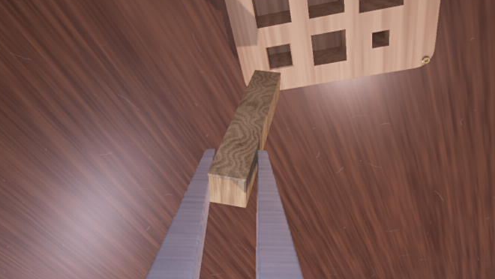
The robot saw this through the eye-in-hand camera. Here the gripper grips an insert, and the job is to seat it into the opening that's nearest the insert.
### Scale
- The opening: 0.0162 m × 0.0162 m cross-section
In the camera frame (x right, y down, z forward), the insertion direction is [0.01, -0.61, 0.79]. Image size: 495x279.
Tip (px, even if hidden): (267, 82)
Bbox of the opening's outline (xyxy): [266, 43, 292, 69]
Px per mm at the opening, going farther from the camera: 1.3
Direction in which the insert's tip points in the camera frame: [0.20, -0.58, 0.79]
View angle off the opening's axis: 25.5°
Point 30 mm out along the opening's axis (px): (281, 78)
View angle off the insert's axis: 29.1°
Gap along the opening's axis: 32 mm
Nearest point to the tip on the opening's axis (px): (281, 79)
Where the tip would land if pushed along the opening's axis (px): (266, 59)

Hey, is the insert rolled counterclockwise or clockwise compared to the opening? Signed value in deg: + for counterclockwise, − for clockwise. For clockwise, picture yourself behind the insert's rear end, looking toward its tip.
-12.5

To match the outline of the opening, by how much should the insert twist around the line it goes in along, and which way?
Anticlockwise, 12.5°.

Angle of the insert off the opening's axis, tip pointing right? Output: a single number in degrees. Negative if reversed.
10.7

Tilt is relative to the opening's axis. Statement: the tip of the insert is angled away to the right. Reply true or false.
true

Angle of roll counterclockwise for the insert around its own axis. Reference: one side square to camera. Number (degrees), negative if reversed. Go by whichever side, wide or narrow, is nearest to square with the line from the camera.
15.5

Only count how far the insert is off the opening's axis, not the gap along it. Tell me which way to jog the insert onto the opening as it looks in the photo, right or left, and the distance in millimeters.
Right, 9 millimeters

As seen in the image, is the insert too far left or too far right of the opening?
Too far left

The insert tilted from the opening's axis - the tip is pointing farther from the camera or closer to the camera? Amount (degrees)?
Farther, 2.5°

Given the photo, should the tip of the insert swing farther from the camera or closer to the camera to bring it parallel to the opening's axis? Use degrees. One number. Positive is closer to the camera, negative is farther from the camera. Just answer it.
2.5

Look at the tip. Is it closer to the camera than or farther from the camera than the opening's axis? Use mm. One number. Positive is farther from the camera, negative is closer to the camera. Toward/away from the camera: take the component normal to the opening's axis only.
1
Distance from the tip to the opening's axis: 9 mm
